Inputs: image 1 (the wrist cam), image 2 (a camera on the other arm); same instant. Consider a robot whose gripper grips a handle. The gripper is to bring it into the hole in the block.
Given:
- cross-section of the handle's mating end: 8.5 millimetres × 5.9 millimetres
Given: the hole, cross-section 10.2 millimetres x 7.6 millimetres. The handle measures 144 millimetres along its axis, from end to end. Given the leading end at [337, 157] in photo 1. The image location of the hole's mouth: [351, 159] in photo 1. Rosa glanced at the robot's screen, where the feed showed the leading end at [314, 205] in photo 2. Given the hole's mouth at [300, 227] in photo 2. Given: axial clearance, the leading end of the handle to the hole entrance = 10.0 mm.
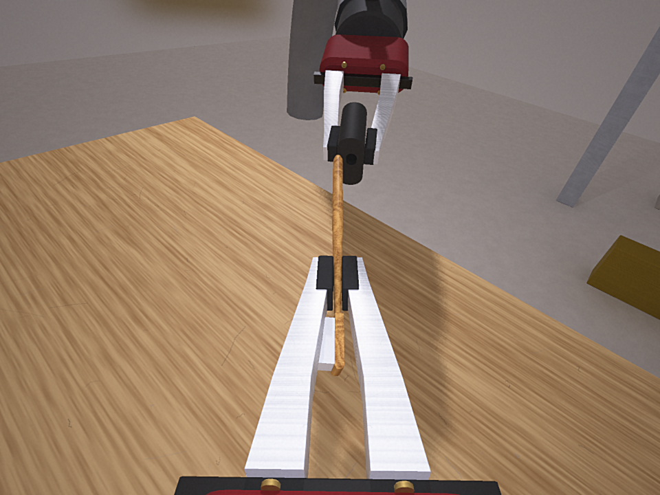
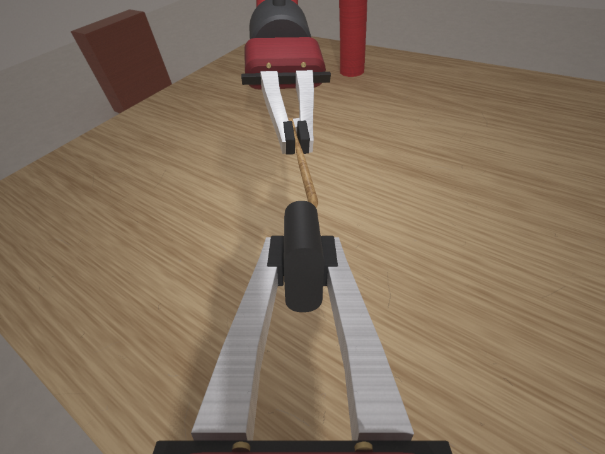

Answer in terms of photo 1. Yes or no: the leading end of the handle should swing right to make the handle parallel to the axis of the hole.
Yes

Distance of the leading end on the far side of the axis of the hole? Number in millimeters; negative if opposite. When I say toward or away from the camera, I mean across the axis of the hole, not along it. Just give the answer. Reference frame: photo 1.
-8.4

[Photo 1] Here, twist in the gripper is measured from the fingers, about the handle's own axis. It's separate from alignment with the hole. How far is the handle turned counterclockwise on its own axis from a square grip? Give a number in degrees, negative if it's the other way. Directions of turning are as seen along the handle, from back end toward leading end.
-10

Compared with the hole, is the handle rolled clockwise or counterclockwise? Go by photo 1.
Clockwise

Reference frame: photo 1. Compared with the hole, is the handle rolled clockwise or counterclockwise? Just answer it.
Clockwise

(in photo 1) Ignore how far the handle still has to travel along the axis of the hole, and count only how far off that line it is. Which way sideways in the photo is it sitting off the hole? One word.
left

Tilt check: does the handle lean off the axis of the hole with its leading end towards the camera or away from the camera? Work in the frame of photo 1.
Away

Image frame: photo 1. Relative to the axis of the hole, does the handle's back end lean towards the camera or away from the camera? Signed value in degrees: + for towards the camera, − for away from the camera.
2

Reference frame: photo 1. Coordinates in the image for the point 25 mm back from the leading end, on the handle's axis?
[337, 183]

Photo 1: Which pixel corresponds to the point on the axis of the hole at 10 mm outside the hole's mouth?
[350, 169]

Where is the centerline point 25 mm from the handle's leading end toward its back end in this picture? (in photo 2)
[308, 184]

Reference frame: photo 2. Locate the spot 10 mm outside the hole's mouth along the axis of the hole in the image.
[299, 218]

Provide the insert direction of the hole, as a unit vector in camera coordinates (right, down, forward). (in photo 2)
[0.04, 0.57, -0.82]

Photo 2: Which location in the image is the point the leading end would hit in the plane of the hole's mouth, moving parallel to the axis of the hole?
[315, 214]

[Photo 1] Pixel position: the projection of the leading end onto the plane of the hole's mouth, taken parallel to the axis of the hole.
[339, 148]

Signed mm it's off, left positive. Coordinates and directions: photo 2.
-9.4 mm
